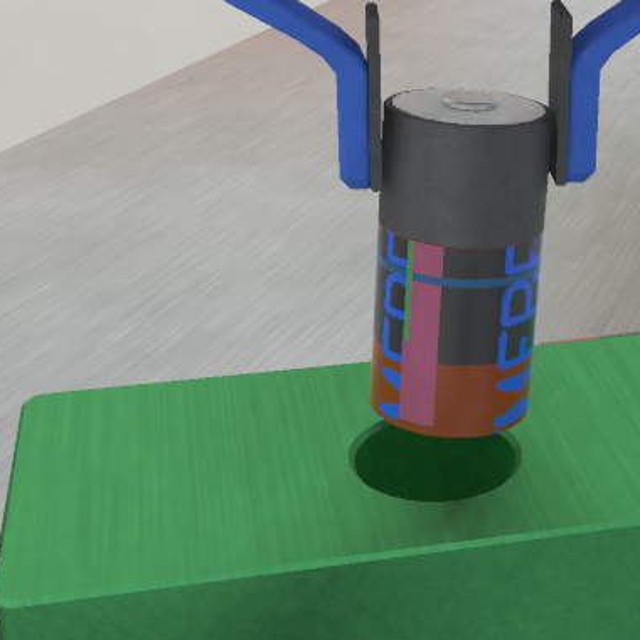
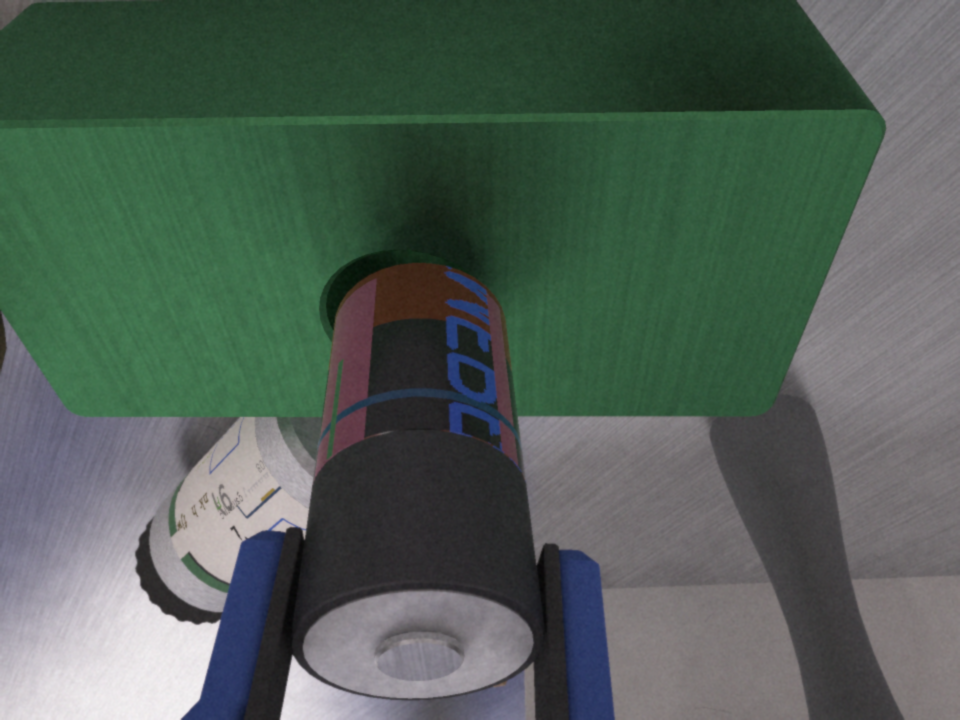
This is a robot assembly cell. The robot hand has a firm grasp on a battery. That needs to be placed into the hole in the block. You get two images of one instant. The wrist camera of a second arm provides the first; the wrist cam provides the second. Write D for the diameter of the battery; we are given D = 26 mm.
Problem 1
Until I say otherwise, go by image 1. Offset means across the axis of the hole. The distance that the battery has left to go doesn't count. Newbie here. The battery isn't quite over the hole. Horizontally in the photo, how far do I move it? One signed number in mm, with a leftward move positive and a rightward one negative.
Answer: +2.3 mm
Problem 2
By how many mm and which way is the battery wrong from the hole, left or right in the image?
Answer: 2.3 mm right
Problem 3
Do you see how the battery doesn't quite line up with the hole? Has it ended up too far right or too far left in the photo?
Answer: It's ended up too far right.
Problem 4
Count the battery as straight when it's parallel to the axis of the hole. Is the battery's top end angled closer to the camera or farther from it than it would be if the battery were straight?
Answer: It's angled farther from the camera.
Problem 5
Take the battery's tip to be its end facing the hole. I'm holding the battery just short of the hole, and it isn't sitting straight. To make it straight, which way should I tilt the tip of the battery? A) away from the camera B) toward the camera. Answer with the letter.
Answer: A
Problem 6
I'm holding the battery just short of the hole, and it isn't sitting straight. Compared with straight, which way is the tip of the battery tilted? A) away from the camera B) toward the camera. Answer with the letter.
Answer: B
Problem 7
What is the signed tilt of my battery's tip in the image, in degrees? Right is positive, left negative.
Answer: -3.5°
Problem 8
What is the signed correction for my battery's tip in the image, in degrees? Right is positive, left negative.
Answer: 3.5°
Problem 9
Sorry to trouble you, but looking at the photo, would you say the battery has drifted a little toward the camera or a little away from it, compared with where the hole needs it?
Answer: away
